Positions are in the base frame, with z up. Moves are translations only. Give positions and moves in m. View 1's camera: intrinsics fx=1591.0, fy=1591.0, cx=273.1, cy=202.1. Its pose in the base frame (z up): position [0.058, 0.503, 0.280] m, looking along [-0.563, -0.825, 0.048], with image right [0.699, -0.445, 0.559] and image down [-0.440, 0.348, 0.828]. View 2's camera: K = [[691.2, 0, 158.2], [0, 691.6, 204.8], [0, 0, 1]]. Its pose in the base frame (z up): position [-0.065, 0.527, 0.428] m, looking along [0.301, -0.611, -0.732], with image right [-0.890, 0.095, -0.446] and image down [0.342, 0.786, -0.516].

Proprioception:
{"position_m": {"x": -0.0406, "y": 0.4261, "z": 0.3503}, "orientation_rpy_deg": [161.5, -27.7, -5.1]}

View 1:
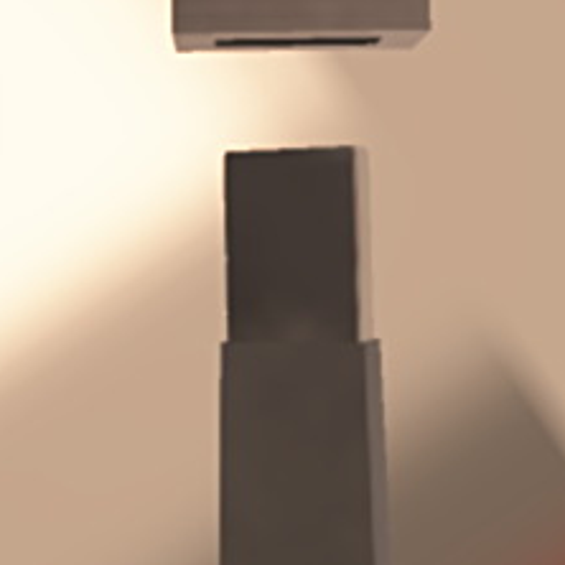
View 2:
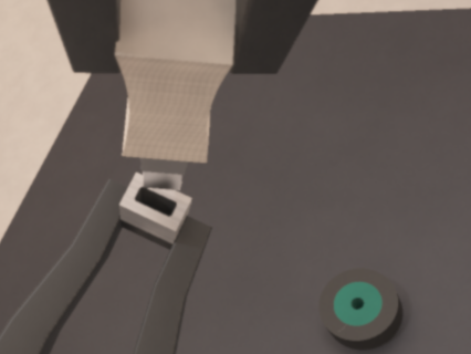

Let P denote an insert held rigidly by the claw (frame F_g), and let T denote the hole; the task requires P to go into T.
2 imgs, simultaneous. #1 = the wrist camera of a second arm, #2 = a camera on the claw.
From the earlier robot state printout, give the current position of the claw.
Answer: {"x": -0.0406, "y": 0.4261, "z": 0.3503}

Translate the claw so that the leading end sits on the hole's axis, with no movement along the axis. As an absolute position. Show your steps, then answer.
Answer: Now at {"x": -0.0406, "y": 0.4261, "z": 0.3503}
Move by {"x": 0.0022, "y": 0.0027, "z": -0.0001}
x: -0.0406 + 0.0022 = -0.0384
y: 0.4261 + 0.0027 = 0.4288
z: 0.3503 - 0.0001 = 0.3502
So: {"x": -0.0384, "y": 0.4288, "z": 0.3502}
